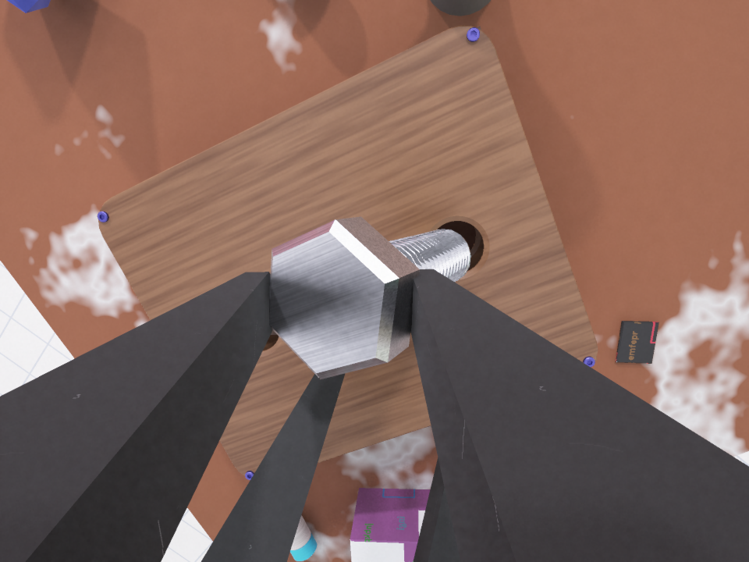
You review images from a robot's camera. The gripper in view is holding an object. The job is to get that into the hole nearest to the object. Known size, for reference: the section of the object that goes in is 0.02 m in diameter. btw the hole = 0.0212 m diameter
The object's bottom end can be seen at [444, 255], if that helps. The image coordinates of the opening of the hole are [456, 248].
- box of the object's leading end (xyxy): [421, 230, 469, 280]
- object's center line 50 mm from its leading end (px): [385, 280]
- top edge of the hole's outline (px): [457, 221]
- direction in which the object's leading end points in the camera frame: [0.46, -0.19, 0.87]
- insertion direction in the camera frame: [0.09, -0.27, 0.96]
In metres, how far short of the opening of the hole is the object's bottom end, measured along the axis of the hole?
Unclear from nearly end-on: roughly 0.0090 to 0.0290 m. A look from the side would settle it.
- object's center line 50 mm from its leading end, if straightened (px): [455, 296]
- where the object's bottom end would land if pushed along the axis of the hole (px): [442, 247]
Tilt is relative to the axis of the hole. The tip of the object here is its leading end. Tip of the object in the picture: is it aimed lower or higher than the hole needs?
lower
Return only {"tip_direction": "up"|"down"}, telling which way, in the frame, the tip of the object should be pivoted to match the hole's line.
{"tip_direction": "up"}
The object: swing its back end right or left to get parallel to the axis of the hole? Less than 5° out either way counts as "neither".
right
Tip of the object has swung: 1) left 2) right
2
